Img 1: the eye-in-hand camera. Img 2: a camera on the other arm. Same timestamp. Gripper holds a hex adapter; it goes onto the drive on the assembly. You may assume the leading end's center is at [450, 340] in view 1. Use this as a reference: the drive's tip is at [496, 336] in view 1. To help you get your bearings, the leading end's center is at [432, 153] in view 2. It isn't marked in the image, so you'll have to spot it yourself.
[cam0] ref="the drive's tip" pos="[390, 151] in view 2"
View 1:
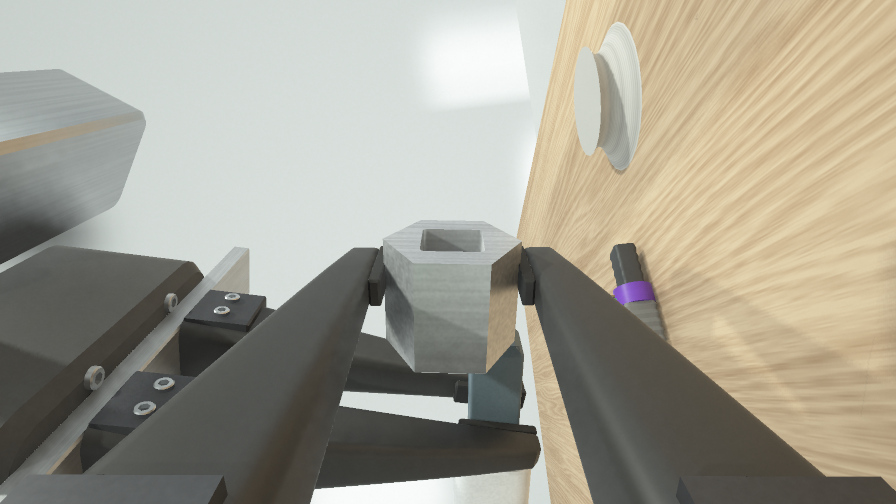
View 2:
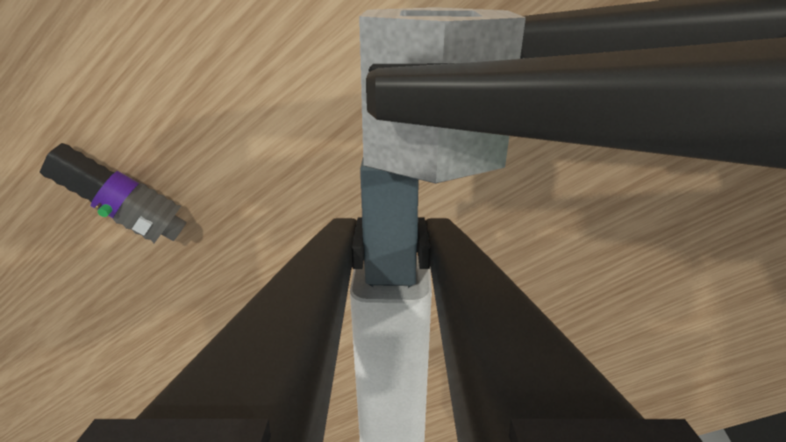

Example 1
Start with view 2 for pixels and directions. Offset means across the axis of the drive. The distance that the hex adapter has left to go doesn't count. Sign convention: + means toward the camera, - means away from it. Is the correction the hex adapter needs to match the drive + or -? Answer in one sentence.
The correction is -.
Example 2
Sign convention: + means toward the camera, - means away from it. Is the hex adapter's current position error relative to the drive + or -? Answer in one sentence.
The error is +.
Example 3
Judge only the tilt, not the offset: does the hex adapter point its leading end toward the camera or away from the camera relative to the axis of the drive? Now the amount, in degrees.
Toward, 1°
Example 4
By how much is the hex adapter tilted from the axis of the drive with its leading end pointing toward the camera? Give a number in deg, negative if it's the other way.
1
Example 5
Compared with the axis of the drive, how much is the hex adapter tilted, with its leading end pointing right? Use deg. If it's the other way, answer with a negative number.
0
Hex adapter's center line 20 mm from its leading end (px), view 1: [451, 260]
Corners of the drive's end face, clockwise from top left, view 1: [474, 325], [514, 325], [519, 347], [475, 347]
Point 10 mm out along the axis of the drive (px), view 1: [497, 300]
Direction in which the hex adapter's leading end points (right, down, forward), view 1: [-0.02, 0.92, 0.39]
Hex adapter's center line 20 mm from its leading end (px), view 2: [437, 43]
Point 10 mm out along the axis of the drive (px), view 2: [390, 106]
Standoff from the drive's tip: 3.9 mm
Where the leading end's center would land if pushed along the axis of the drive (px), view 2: [431, 172]
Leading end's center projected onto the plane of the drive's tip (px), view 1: [450, 355]
